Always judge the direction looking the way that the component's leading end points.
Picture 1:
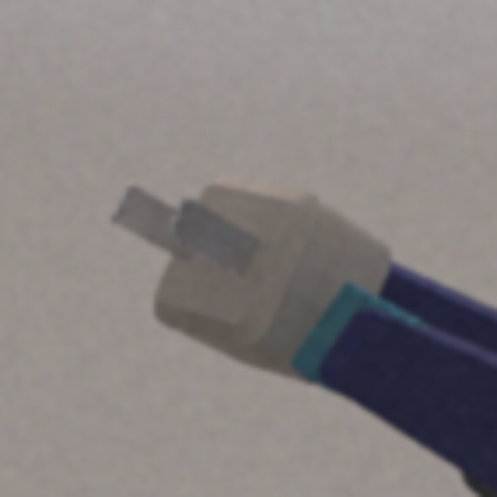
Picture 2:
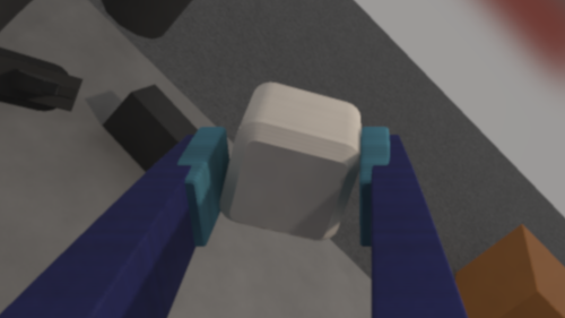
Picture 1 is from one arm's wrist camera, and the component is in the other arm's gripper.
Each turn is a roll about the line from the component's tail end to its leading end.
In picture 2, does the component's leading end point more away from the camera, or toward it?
Away

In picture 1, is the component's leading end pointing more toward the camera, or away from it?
Toward

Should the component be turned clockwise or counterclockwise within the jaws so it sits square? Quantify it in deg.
Counterclockwise, 18°
